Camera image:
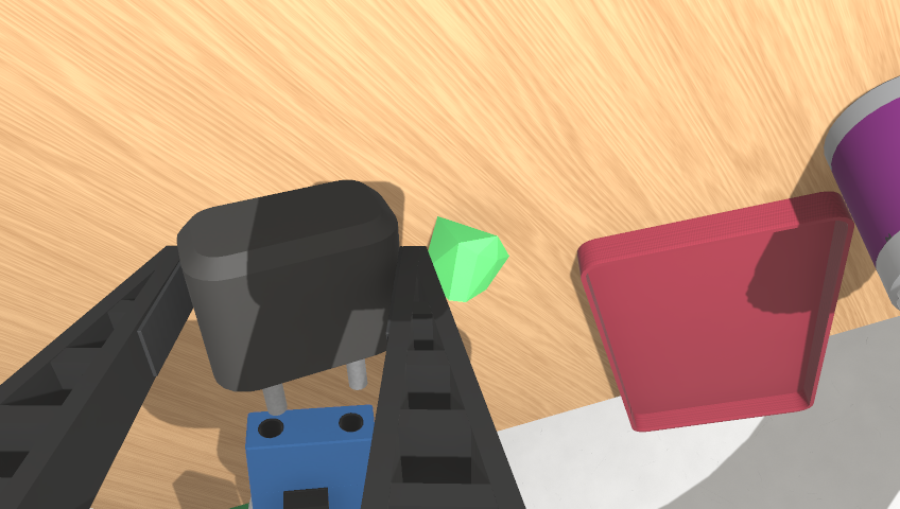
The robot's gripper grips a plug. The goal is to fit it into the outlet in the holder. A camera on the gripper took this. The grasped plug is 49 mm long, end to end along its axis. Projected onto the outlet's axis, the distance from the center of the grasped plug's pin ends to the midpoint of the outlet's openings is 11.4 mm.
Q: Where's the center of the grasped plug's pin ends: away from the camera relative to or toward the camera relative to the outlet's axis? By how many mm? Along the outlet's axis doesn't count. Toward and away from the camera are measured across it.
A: toward, 1.6 mm

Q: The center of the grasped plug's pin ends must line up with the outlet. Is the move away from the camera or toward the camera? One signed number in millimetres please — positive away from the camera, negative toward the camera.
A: 1.6

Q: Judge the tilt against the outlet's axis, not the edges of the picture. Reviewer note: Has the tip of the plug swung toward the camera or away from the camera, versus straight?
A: The tip has swung 2.1° toward the camera.

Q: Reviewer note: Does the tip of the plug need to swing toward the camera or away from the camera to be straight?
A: The tip needs to swing 2.1° away from the camera.

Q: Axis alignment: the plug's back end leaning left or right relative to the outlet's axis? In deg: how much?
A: left, 6.2°

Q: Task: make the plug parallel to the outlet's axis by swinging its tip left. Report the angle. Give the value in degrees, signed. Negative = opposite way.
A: 6.2

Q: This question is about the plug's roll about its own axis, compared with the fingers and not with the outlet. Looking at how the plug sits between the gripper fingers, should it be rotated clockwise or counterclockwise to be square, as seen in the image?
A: Clockwise

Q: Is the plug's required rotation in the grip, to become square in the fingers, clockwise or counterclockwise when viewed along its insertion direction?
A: Clockwise

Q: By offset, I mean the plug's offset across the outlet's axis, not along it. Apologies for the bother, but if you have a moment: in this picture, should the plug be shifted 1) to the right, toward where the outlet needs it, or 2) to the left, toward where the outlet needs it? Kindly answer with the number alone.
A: 2

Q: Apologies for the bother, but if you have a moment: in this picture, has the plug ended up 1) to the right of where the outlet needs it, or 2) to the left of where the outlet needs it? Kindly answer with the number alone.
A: 1

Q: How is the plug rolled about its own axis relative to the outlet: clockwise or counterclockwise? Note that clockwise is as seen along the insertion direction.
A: counterclockwise
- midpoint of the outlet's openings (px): (311, 425)
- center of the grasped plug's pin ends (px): (318, 397)
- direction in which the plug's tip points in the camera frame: [0.02, 0.82, 0.57]
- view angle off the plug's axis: 44.8°
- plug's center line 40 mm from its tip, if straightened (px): (315, 257)
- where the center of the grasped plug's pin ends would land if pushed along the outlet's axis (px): (319, 429)
